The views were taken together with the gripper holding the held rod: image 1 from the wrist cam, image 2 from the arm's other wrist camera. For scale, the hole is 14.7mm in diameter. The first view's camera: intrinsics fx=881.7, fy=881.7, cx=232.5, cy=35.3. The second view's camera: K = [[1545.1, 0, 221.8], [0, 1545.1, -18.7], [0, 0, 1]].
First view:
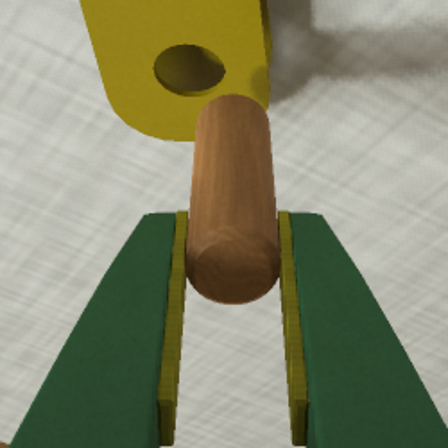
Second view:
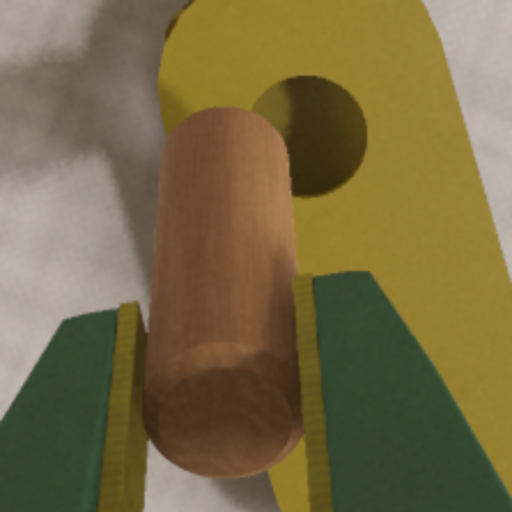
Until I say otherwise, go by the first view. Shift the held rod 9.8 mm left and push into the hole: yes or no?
No. Swing the held rod's tail end 19 deg to the far side, pivoting on its tip. Then make that move, and push it straight in.
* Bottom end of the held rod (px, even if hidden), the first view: (232, 123)
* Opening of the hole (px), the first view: (189, 71)
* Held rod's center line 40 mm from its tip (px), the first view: (232, 248)
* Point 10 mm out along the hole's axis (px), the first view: (183, 106)
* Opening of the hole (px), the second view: (306, 136)
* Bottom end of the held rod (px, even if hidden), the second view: (224, 157)
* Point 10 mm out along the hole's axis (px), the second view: (311, 150)
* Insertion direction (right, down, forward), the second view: [-0.01, -0.05, 1.00]
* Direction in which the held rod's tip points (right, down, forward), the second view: [0.00, -0.38, 0.93]
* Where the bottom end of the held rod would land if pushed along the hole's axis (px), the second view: (223, 139)
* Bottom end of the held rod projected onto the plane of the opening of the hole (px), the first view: (237, 78)
